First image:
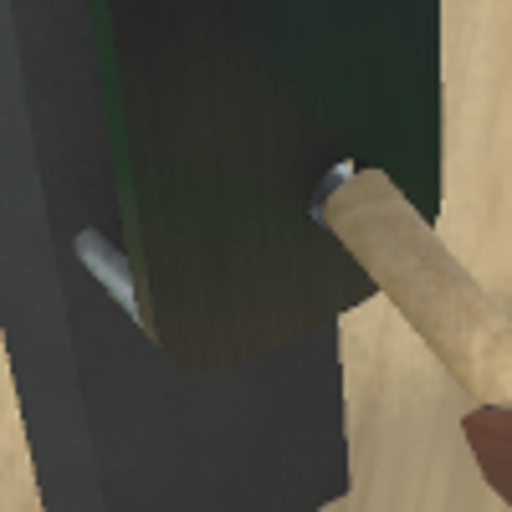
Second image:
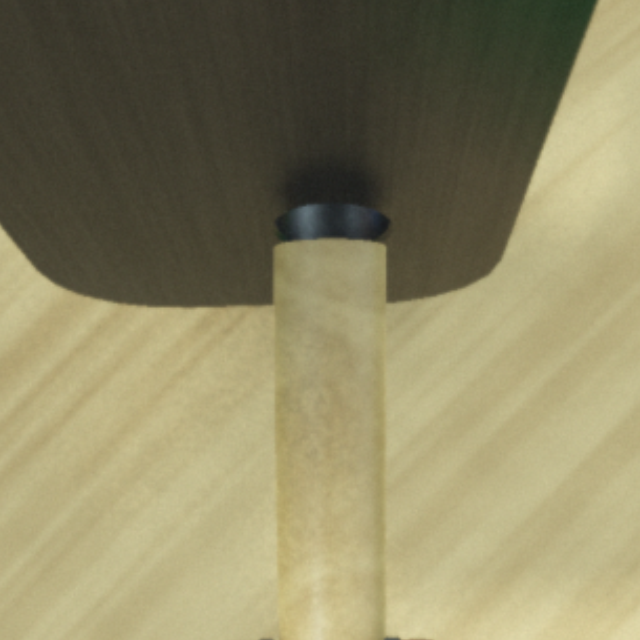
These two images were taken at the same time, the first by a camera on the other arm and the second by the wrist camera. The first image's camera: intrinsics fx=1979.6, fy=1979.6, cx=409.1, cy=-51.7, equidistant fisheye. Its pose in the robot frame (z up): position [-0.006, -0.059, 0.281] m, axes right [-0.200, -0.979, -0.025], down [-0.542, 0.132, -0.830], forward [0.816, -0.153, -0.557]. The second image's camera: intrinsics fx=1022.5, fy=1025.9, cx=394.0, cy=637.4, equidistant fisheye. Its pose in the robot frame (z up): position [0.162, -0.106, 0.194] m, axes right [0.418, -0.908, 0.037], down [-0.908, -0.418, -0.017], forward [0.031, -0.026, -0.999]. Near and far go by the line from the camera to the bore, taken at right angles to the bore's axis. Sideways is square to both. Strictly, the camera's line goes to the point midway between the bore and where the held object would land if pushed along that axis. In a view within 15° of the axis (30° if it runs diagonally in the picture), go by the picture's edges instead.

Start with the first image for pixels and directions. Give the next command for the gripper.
Tilt the held round peg's tail end 8 degrees toward the top of the picture and 13 degrees to the near side, pivoting on its leading end. Move the held round peg 1 mm toward the bottom of the picture and 2 mm to the far side. Then slide it straight in.
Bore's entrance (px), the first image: (343, 195)
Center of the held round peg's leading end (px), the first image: (353, 195)
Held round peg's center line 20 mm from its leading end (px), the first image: (441, 300)
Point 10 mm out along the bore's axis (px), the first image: (387, 233)
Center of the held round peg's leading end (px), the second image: (330, 247)
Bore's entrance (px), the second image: (332, 228)
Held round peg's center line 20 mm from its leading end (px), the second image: (330, 461)
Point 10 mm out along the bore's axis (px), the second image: (332, 327)
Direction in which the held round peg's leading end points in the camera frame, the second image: [0.00, -0.97, -0.24]
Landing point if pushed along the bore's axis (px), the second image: (330, 220)
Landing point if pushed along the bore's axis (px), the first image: (342, 185)
